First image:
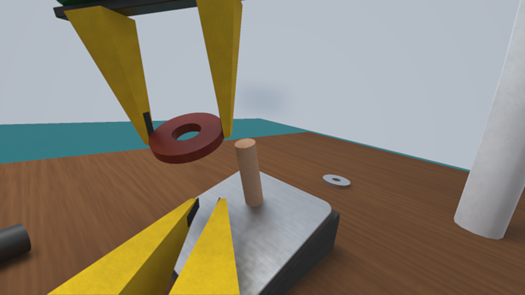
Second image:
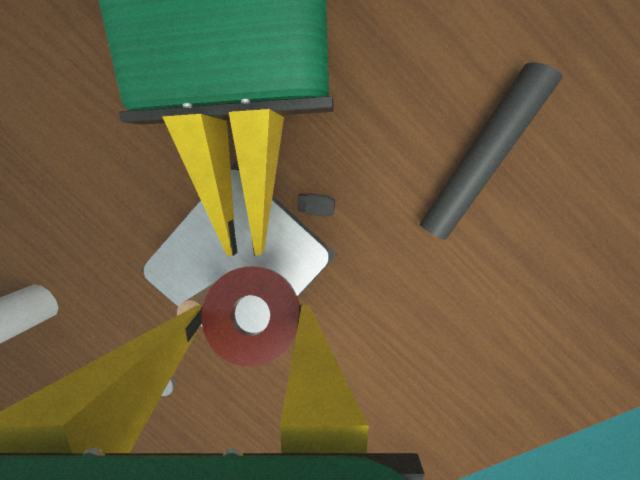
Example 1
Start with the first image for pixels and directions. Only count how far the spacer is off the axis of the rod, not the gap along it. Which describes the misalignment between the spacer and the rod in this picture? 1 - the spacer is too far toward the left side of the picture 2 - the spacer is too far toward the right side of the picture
1
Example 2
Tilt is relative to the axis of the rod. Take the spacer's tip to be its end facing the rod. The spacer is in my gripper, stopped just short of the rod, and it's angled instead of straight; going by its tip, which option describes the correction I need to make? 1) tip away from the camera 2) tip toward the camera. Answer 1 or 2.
2
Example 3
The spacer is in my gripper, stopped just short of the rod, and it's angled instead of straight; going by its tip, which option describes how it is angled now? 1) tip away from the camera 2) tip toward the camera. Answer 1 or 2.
1
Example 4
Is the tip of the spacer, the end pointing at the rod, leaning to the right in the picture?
Yes
